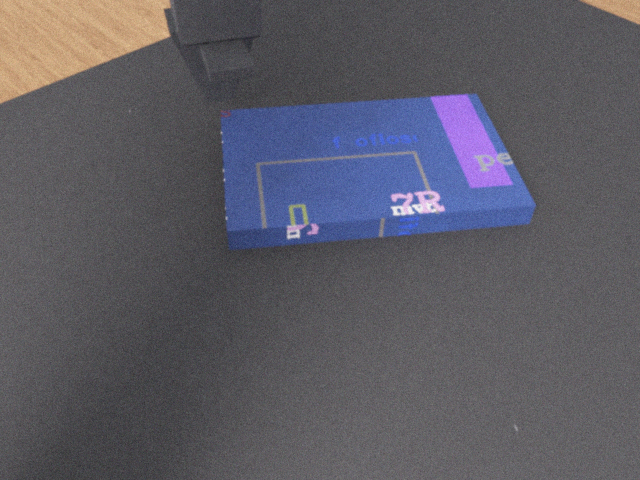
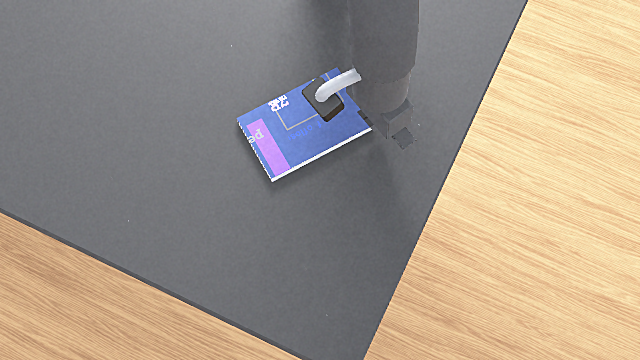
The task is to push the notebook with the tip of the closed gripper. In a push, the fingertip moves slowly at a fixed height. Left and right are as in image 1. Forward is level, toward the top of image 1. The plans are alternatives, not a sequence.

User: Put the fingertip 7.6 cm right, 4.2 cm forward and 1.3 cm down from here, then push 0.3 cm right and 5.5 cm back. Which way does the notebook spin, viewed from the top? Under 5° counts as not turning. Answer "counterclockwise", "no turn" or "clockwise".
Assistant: no turn

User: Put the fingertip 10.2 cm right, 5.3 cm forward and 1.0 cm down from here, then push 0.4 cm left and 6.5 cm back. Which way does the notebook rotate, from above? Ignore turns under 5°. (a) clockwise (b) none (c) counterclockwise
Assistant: a

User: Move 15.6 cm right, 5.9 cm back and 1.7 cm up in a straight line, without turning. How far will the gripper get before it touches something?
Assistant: All the way

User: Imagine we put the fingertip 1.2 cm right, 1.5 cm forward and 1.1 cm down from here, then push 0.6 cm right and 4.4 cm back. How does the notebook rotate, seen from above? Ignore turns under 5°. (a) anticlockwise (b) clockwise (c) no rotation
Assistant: a

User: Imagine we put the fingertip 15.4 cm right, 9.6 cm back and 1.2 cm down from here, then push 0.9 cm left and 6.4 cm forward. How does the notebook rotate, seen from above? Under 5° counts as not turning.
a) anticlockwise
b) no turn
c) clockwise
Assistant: a

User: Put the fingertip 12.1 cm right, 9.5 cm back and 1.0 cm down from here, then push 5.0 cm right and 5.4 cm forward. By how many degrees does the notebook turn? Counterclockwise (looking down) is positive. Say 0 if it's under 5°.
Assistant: 20
